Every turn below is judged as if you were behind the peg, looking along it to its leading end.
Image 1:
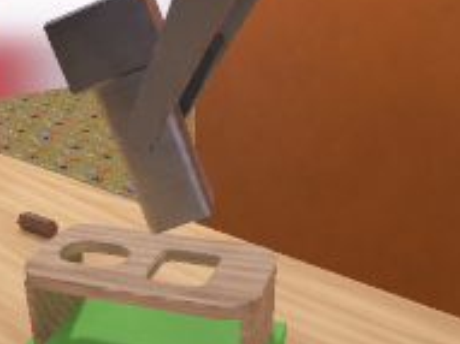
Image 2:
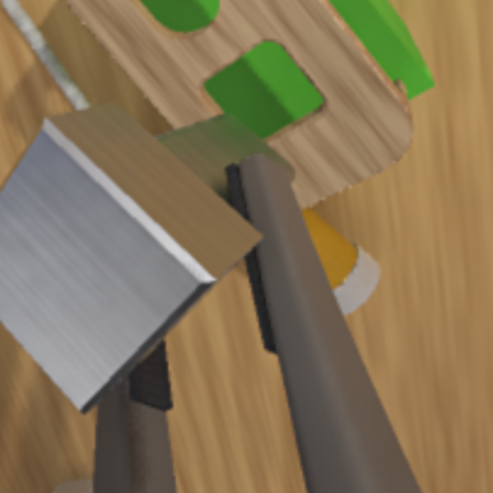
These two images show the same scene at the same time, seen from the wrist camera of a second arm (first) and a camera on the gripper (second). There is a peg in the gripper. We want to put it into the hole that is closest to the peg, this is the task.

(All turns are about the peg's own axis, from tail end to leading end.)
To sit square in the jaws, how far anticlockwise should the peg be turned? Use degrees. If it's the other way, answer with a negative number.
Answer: -18
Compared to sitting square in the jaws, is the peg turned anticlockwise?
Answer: yes
